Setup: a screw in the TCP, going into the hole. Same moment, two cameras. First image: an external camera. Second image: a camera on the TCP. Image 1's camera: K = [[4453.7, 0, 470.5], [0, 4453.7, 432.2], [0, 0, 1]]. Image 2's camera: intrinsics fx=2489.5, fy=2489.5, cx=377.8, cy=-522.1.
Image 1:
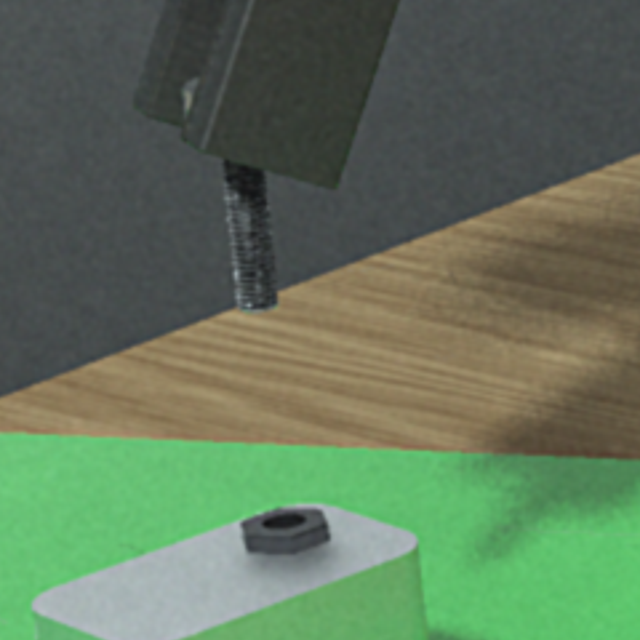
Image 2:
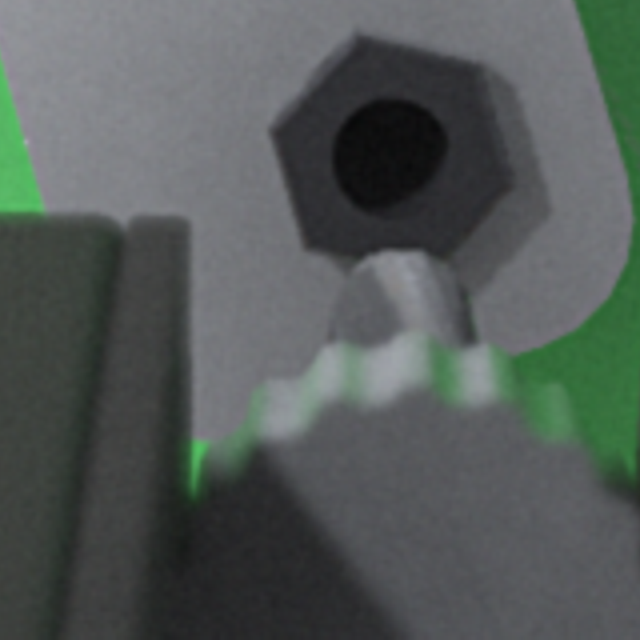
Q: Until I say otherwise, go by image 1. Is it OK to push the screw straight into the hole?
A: Yes. It's lined up and straight, so guide it straight in.
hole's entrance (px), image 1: (284, 521)
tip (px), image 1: (258, 307)
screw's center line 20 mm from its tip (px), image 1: (243, 169)
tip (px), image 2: (402, 321)
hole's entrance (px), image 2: (391, 158)
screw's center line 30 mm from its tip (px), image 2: (413, 612)
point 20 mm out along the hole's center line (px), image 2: (394, 249)
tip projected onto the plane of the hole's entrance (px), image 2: (395, 159)
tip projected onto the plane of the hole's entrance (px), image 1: (283, 521)
